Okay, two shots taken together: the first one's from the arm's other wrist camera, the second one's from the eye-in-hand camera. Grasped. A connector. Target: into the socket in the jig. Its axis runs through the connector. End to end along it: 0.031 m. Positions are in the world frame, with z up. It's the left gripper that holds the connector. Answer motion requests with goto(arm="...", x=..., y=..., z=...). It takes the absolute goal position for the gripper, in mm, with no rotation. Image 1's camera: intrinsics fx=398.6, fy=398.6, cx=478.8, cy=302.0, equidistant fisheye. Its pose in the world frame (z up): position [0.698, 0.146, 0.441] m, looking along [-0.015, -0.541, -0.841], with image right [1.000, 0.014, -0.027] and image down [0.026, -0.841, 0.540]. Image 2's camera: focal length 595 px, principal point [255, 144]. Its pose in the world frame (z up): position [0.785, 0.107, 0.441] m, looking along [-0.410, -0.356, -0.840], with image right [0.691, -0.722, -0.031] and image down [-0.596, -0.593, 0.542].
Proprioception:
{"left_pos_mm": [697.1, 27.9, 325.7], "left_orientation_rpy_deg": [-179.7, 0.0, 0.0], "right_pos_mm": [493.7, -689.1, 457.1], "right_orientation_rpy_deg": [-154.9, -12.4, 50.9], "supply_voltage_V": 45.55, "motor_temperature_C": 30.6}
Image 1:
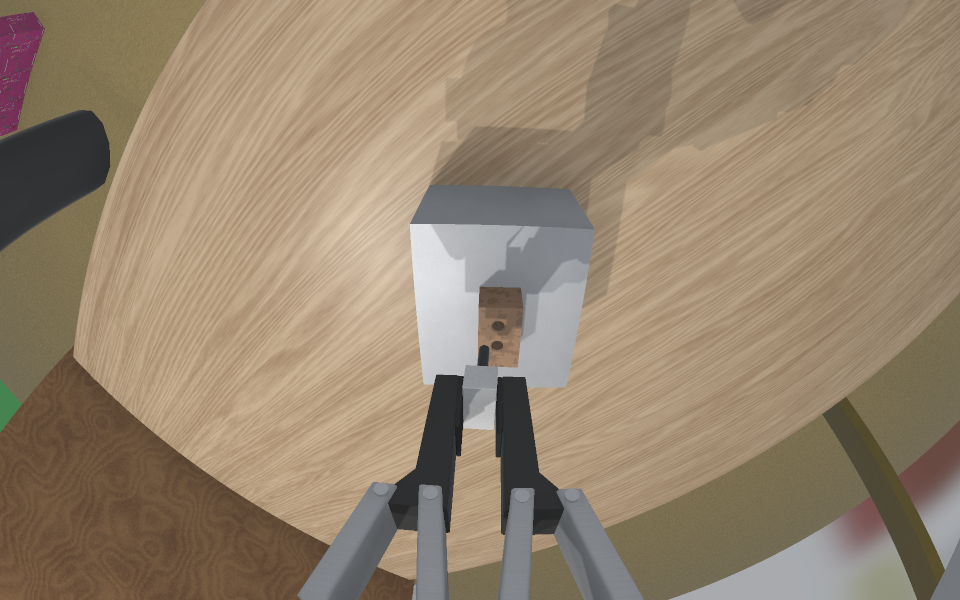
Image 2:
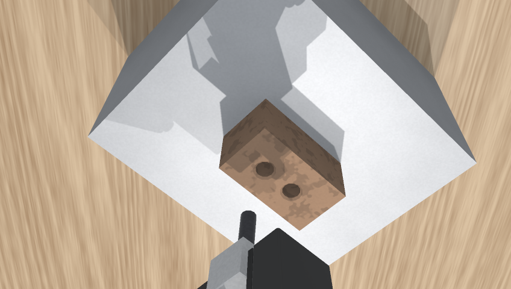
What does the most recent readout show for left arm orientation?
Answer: [-179.7, 0.0, 0.0]
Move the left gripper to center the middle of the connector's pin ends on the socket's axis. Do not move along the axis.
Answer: goto(arm="left", x=703.5, y=27.9, z=325.7)
